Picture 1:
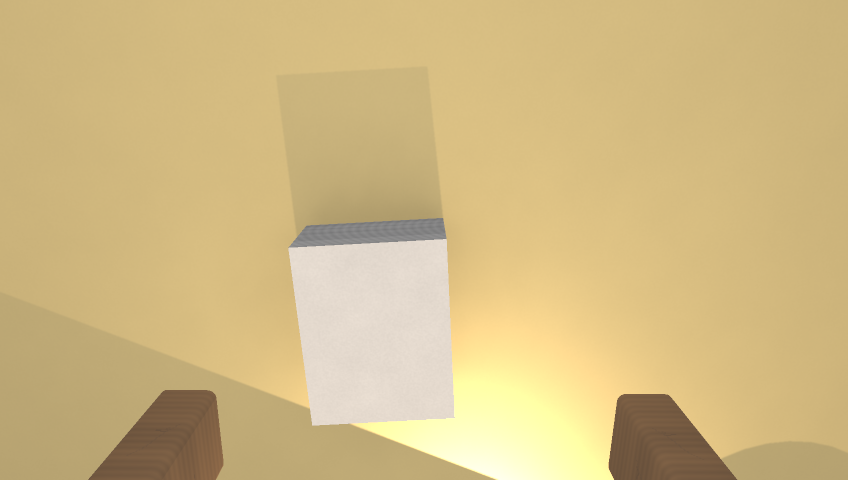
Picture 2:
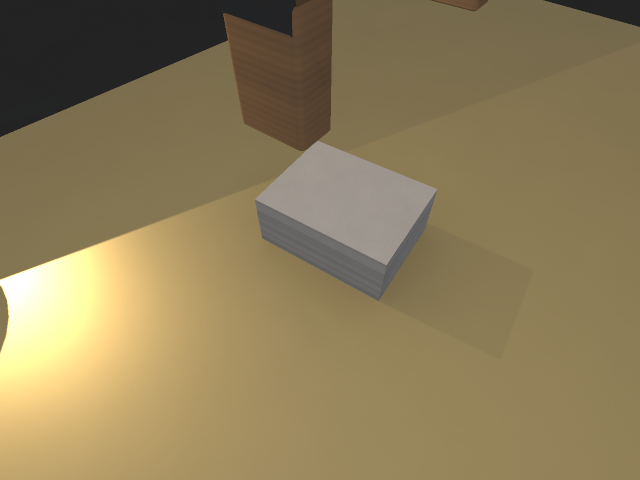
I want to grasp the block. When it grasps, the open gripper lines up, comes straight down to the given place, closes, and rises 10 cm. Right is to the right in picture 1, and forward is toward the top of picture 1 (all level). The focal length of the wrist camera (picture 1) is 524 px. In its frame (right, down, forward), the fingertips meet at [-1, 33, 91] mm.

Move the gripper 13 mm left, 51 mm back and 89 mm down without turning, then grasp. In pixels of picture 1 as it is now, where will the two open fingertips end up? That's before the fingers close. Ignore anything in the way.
[289, 396] and [476, 397]

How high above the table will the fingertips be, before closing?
7 mm

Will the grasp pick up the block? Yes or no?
Yes
